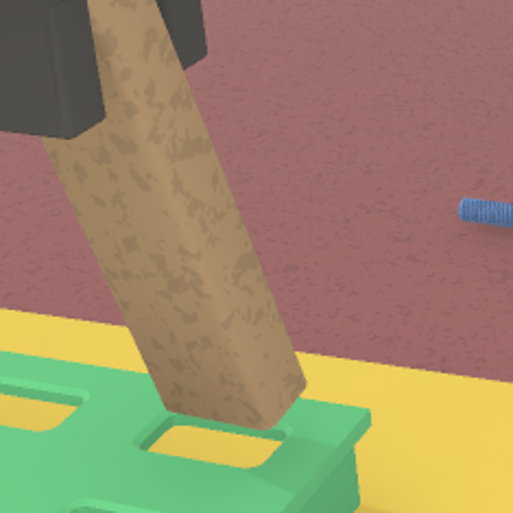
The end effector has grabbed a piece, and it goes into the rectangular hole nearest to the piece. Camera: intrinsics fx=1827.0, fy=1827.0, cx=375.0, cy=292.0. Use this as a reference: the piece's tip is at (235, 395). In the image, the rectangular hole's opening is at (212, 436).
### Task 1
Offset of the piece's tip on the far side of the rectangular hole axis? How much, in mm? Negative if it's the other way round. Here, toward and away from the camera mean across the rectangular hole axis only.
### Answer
-3.9
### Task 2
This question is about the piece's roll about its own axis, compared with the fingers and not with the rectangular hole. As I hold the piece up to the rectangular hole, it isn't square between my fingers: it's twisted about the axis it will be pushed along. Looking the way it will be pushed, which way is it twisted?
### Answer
Clockwise
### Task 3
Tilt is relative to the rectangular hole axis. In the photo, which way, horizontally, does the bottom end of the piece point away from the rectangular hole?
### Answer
Right
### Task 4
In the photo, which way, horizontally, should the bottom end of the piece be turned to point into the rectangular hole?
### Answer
Left
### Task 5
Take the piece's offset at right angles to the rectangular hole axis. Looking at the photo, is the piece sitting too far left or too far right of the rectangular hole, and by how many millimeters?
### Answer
Too far right, 4.9 mm
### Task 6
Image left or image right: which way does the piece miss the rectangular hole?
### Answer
Image right
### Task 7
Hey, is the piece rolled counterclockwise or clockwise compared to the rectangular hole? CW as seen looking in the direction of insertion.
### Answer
clockwise
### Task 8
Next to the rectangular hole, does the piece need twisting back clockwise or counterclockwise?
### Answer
counterclockwise
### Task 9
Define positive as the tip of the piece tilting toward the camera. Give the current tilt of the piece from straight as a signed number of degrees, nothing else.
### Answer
-8
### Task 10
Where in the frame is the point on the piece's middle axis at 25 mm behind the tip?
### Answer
(186, 279)
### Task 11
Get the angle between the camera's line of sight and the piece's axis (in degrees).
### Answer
54
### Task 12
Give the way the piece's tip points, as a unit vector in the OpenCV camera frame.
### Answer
[0.28, 0.77, 0.57]
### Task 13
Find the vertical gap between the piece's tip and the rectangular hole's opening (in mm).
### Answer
9.5
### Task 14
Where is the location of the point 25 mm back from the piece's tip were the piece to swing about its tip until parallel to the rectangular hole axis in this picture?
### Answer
(216, 262)
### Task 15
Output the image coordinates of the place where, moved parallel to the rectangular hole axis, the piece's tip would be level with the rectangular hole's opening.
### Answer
(242, 443)
